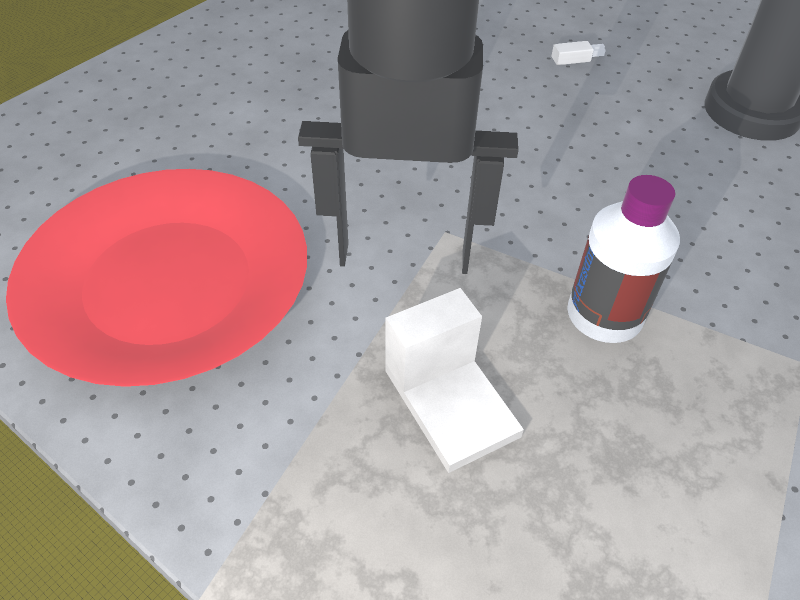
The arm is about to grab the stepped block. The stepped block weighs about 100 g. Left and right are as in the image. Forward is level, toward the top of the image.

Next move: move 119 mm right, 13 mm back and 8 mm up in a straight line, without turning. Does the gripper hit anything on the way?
No
